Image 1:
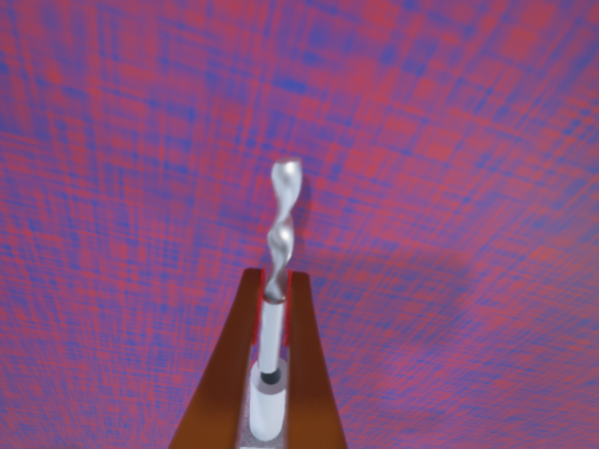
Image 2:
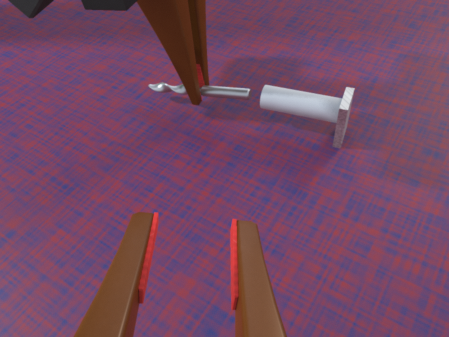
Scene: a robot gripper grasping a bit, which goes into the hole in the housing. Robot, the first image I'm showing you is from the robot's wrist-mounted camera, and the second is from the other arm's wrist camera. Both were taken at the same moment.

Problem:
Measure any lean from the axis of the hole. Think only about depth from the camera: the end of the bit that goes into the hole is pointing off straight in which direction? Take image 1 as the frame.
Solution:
Toward the camera

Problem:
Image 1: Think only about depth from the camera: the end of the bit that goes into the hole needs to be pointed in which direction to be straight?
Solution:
Away from the camera

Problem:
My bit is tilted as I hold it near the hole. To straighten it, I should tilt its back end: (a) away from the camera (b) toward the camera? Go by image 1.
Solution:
b

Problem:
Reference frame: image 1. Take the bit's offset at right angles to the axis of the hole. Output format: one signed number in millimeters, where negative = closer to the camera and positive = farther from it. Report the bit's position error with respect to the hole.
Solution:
-1

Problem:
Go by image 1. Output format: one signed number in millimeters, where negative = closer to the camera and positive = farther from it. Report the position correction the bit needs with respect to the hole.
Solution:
1

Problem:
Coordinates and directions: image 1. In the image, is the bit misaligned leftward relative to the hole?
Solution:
Yes

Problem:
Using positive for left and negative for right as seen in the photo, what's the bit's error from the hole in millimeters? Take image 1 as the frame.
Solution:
+2 mm

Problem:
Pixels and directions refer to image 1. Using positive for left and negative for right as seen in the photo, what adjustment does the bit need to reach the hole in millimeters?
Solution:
-2 mm
